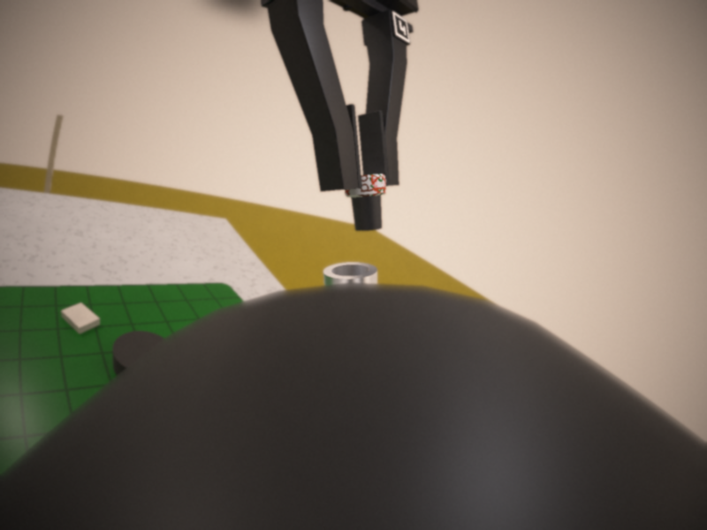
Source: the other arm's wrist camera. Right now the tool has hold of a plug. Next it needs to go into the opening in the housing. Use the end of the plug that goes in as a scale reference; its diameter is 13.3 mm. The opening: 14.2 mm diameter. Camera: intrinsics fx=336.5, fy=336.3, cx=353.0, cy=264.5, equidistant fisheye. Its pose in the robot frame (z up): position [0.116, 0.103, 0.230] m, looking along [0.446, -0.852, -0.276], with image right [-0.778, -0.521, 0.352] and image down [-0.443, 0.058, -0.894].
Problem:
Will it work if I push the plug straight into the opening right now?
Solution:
Not yet. Swing the plug's tail end 3 degrees to the right and 4 degrees toward the viewer, pivoting on its tip. Shift the plug 7.9 mm to the left and 30.8 mm toward the viewer. Then push it straight in.
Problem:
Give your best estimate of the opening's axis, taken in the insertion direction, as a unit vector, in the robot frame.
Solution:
[-0.32, -0.21, -0.93]
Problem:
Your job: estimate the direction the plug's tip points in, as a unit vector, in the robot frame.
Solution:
[-0.40, -0.18, -0.90]
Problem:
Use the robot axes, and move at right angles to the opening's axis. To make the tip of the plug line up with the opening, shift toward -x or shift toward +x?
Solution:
-x
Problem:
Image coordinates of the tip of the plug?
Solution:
(368, 229)
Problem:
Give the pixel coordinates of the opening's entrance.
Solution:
(350, 270)
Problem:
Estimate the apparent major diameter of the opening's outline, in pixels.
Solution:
38 px
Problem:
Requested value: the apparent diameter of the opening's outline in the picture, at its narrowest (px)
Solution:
12 px
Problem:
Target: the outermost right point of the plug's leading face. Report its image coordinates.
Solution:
(382, 227)
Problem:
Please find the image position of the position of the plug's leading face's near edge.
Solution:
(369, 230)
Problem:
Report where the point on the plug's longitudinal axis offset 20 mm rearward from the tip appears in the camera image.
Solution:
(365, 184)
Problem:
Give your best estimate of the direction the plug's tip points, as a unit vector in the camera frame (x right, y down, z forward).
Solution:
[0.09, 0.97, 0.22]
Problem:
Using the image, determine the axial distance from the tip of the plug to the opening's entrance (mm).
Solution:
9.3 mm
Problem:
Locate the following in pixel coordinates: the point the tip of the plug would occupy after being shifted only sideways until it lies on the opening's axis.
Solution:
(349, 245)
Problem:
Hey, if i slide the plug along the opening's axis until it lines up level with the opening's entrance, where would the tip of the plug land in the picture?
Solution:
(369, 248)
